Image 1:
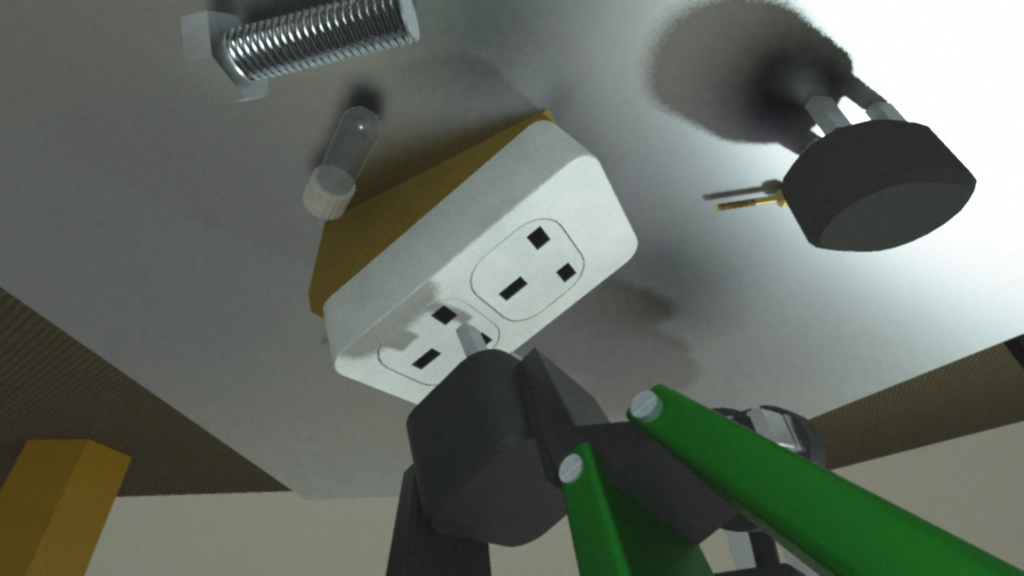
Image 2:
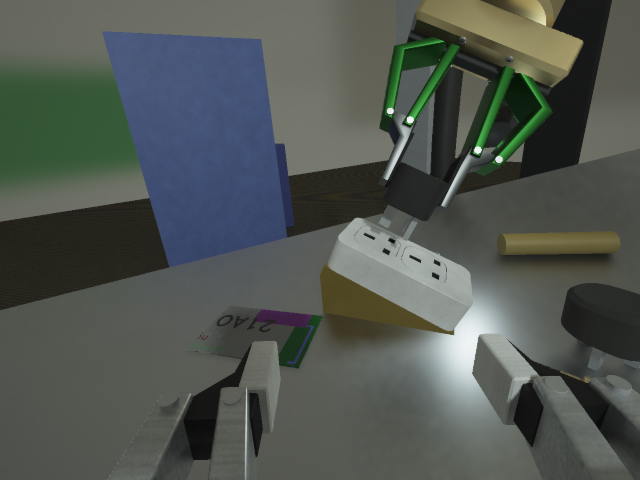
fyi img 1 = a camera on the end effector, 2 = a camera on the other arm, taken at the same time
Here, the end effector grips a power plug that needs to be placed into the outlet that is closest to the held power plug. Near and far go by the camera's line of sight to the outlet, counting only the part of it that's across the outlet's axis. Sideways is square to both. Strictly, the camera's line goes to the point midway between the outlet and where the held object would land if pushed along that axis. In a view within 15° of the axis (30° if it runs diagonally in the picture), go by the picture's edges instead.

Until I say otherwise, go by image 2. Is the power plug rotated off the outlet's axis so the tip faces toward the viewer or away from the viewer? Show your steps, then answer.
If it were straight, the power plug would be seen about 68° from end-on
It's seen about 78° from end-on
Its back end leans 78 - 68 = 10° away from the viewer, so its tip points toward the viewer
Answer: Toward
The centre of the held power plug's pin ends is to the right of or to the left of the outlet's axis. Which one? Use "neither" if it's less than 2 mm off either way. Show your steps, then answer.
Tip at [392, 229], outlet at [378, 240]
Gap along the axis ≈ 13.3 mm
Pushed straight in, it lands at [385, 243]
Its miss has a component of 7.9 px to the right
Scale that way ≈ 1.3 px/mm
Offset = 7.9 / 1.3 = 6.1 mm
Answer: Right
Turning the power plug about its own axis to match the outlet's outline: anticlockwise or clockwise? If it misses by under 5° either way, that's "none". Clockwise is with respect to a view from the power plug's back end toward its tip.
Clockwise
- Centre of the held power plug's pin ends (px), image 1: [470, 364]
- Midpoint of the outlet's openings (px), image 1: [442, 345]
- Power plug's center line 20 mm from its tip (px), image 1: [489, 411]
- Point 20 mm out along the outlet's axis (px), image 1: [462, 392]
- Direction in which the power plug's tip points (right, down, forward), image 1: [-0.35, -0.53, 0.78]
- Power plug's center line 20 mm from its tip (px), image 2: [404, 206]
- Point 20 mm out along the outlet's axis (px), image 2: [388, 218]
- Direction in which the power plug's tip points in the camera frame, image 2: [-0.40, 0.86, 0.31]
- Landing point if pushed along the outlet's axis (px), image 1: [456, 334]
